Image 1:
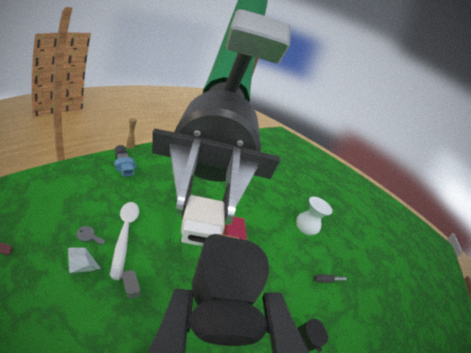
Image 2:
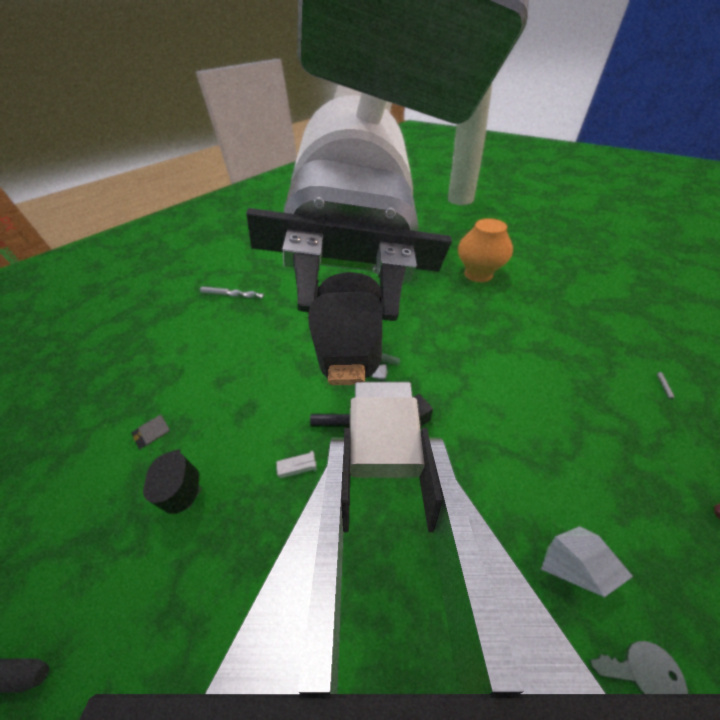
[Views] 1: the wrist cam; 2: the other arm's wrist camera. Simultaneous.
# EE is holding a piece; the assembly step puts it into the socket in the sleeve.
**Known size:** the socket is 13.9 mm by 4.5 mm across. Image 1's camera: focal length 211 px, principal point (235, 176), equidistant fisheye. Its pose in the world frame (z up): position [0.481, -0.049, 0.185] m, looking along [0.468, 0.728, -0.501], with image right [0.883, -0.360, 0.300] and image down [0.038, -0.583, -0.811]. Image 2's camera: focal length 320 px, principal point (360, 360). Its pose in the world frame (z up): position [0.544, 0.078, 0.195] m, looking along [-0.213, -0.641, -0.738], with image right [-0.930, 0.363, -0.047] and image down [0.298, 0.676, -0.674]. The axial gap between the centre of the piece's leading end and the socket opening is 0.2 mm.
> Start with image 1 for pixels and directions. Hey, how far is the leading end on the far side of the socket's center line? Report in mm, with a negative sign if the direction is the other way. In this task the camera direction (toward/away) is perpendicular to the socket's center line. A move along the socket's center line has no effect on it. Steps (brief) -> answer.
Image 1: leading end at (227, 238), socket at (200, 239)
Image 2: leading end at (346, 382), socket at (382, 389)
Let g be the gap along the axis, d the offset away from image 1's camera, and s the offset to the right in image 1
s ≈ 13.4 mm
In image 1 it looks -2.4 mm out along the axis: 0.7 g + 0.72 d - 0.06 s = -2.4
In image 2 it looks 3.0 mm out along the axis: 0.85 g - 0.51 d + 0.12 s = 3.0
Solving: g = 0.2 mm, d = -2.4 mm
So: -2.4
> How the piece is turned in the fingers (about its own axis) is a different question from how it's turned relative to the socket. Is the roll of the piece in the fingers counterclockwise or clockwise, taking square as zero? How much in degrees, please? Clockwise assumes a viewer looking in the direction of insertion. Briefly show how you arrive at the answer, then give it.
Across its leading end, its midline runs from (215, 235) to (239, 240)
Square in the fingers, that would run from (215, 237) to (239, 238)
So it's rolled about 11° clockwise
So: Clockwise, 11 degrees
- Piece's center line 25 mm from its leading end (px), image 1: (228, 278)
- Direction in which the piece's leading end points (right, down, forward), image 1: [-0.04, -0.45, 0.89]
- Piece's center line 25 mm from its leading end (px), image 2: (347, 329)
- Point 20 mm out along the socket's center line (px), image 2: (380, 346)
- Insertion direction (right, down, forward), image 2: [0.00, 0.80, -0.60]
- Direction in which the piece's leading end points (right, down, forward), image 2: [0.00, 0.80, -0.60]
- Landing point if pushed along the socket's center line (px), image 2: (346, 382)
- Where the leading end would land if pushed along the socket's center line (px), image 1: (227, 238)
